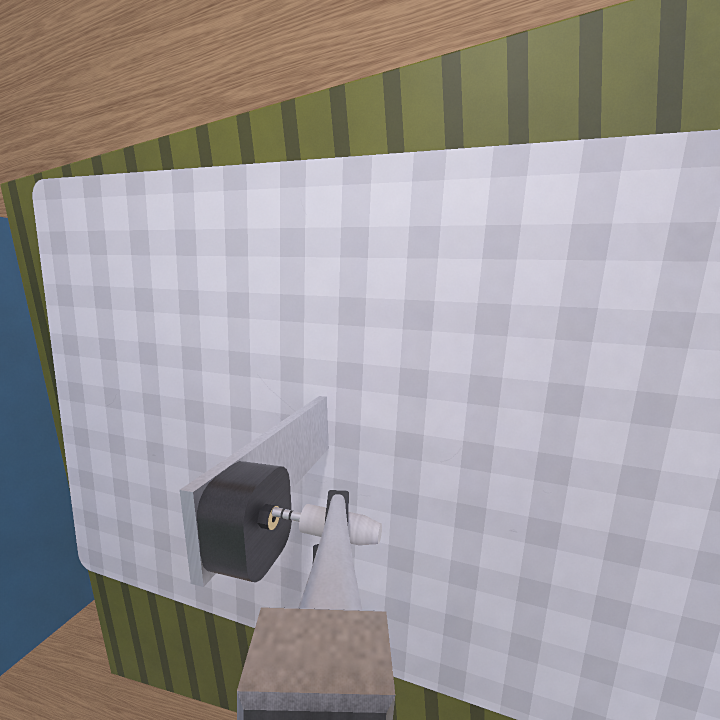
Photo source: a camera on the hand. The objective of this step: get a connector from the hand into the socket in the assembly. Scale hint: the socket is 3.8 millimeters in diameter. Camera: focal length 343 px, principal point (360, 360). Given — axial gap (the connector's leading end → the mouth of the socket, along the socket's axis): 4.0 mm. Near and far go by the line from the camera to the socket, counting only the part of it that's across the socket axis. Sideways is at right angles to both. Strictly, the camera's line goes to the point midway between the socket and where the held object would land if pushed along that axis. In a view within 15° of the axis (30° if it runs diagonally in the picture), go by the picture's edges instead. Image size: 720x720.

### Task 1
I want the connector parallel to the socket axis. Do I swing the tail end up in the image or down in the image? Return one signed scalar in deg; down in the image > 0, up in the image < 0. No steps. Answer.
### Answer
-1.7
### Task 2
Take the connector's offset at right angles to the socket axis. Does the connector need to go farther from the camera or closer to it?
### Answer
Farther from the camera, by 10.0 mm.
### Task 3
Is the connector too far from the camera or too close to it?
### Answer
Too close to the camera, by 10.0 mm.
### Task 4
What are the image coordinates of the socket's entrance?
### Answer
(274, 517)
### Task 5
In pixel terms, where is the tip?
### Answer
(273, 511)
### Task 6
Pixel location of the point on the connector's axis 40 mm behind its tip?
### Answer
(369, 531)
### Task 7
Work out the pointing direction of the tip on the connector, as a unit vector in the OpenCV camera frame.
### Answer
[-0.96, -0.06, 0.28]
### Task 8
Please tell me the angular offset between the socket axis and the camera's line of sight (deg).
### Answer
63.1°
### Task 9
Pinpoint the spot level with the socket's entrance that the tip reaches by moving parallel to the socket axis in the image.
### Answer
(264, 509)
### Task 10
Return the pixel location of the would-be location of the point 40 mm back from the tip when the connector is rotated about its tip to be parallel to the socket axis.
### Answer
(369, 527)
